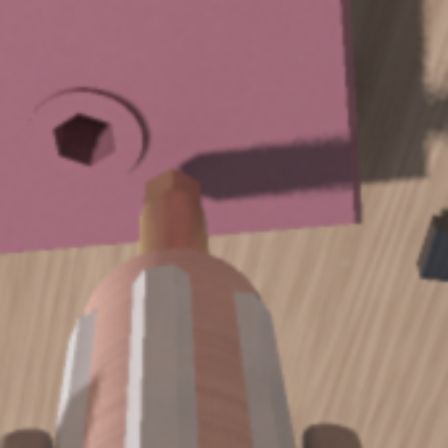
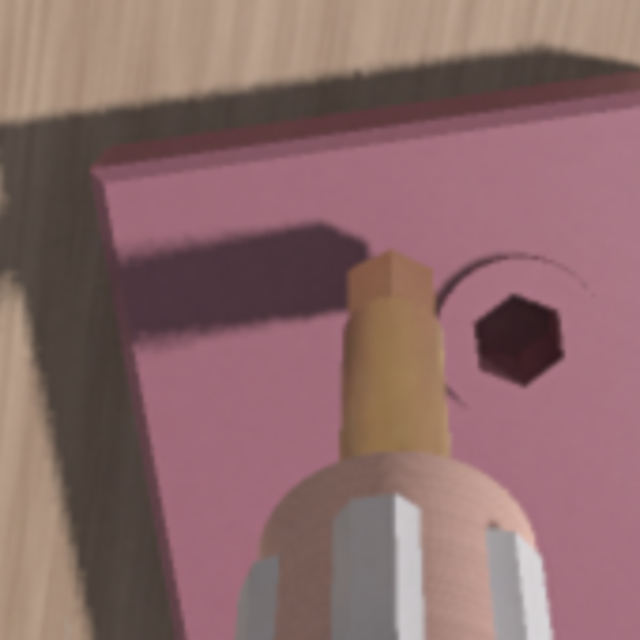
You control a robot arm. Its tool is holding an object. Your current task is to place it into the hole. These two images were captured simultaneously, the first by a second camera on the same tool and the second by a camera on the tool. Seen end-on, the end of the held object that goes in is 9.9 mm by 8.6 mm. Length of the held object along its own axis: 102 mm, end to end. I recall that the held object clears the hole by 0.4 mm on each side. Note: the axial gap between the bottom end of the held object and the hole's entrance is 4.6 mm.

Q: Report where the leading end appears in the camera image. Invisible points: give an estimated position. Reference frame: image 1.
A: [172, 195]
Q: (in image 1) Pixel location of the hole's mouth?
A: [84, 140]
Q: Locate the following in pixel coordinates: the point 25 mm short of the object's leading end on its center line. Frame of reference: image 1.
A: [174, 266]
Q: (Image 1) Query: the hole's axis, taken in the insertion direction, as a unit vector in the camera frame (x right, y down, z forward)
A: [0.03, -0.54, 0.84]
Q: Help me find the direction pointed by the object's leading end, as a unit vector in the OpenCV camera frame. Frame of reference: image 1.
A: [0.00, -0.27, 0.96]
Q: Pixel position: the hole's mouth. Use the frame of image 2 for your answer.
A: [519, 340]
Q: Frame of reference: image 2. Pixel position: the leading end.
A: [391, 287]
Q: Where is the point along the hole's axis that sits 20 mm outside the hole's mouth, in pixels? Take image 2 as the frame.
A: [542, 396]
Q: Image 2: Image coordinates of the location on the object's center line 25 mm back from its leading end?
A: [394, 428]
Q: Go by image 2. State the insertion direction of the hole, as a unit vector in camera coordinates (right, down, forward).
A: [-0.03, -0.25, 0.97]
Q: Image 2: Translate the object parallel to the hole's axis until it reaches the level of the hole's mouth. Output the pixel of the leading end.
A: [389, 276]
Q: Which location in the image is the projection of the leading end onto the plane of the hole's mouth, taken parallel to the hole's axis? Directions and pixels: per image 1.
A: [173, 177]
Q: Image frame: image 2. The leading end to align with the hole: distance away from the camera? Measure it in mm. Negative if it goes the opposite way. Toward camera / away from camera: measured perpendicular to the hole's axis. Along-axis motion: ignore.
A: 11
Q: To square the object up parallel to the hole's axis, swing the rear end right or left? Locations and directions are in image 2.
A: Right
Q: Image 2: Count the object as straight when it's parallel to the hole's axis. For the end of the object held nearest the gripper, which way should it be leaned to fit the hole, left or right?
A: right
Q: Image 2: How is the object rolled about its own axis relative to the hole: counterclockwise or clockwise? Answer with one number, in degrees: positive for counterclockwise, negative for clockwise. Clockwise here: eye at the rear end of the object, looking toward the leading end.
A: -6
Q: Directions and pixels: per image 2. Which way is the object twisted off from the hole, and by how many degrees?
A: Clockwise, 6°
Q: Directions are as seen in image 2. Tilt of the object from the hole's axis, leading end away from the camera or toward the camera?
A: Toward
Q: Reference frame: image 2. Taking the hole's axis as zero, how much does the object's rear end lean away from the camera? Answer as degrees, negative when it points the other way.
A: 16
